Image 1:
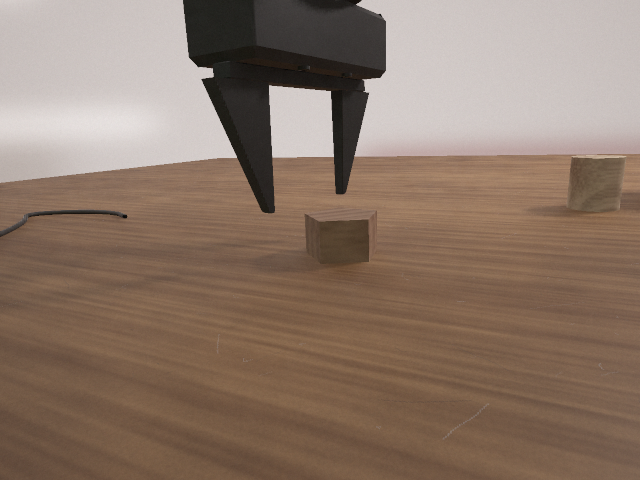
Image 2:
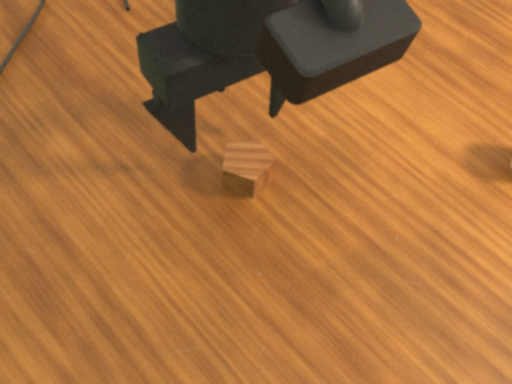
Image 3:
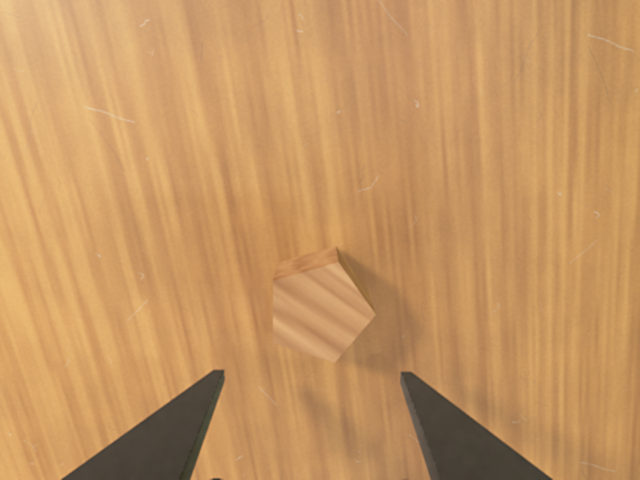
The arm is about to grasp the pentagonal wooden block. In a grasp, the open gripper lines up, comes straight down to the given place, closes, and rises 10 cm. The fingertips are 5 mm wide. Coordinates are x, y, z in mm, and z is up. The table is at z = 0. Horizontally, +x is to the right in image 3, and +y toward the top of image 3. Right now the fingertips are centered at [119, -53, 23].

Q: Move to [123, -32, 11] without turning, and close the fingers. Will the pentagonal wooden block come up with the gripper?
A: Yes.

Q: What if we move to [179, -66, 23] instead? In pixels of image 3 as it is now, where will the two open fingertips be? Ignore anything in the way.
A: [411, 411] and [581, 412]

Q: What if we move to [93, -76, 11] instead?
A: [164, 414] and [320, 415]
